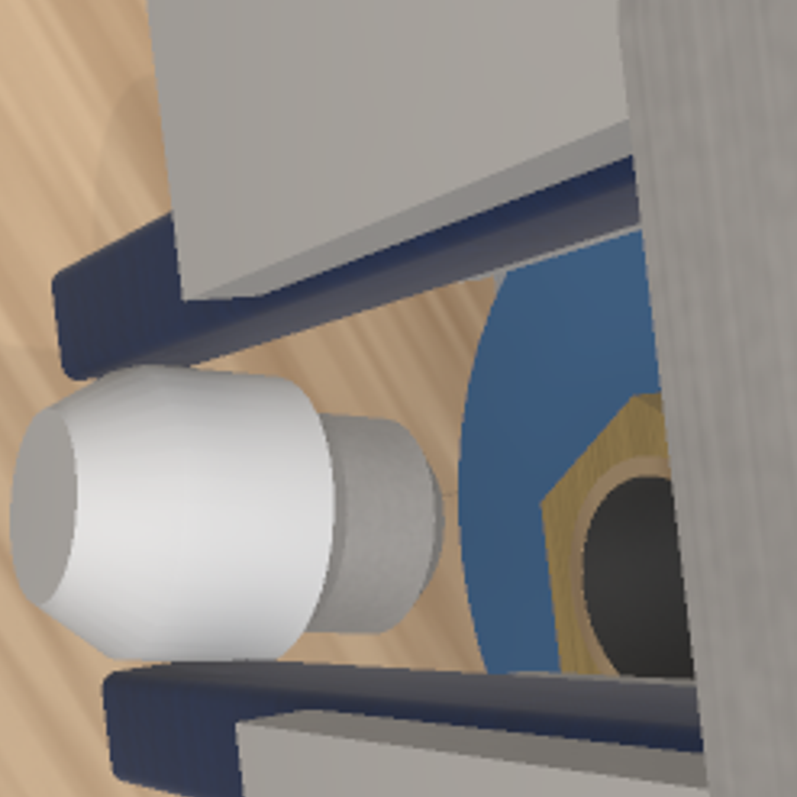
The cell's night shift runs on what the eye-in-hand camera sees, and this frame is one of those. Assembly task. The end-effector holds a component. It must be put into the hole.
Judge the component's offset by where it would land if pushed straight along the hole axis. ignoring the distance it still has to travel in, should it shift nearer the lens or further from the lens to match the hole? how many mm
nearer the lens, 11.6 mm

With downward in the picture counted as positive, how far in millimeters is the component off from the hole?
-8.5 mm

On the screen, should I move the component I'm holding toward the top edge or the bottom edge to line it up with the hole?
bottom

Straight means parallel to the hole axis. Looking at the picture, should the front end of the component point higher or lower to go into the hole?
higher

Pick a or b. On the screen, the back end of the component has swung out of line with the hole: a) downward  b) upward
b
